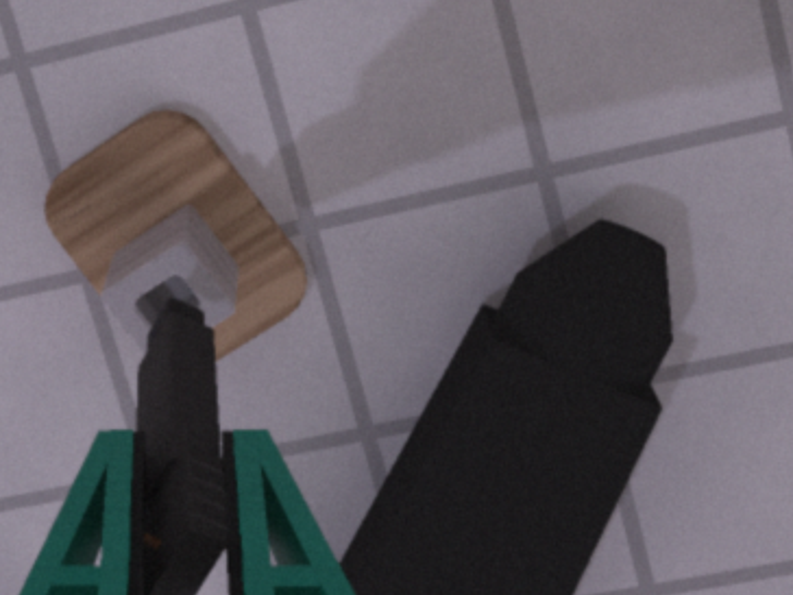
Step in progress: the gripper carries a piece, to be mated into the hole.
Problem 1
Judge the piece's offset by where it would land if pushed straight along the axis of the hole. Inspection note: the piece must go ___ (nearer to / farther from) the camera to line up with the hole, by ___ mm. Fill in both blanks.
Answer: Farther from, 2 mm
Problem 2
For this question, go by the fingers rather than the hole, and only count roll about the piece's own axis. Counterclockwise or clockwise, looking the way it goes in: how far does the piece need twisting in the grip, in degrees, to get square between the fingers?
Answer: counterclockwise, 27 degrees
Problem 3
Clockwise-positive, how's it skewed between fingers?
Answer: +27°
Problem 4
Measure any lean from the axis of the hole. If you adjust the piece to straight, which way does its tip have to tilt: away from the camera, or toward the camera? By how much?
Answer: Away from the camera, 6 degrees
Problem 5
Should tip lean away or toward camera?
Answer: away
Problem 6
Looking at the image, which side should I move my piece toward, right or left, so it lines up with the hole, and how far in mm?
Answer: Left, 2 mm
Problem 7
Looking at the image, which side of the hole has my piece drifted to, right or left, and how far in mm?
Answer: Right, 2 mm
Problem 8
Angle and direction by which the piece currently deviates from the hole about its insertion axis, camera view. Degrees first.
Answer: 27° counterclockwise
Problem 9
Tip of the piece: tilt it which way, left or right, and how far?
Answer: 6° to the right
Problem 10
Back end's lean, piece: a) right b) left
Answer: a
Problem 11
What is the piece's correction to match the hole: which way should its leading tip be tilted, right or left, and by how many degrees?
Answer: Right, 6 degrees
